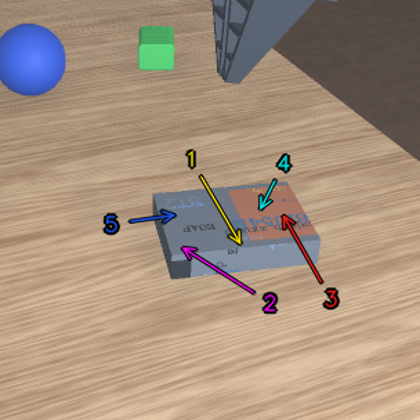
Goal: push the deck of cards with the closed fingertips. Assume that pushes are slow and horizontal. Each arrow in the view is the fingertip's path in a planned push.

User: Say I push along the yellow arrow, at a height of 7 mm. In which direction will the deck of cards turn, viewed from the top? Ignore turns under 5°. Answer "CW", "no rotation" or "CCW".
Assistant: no rotation
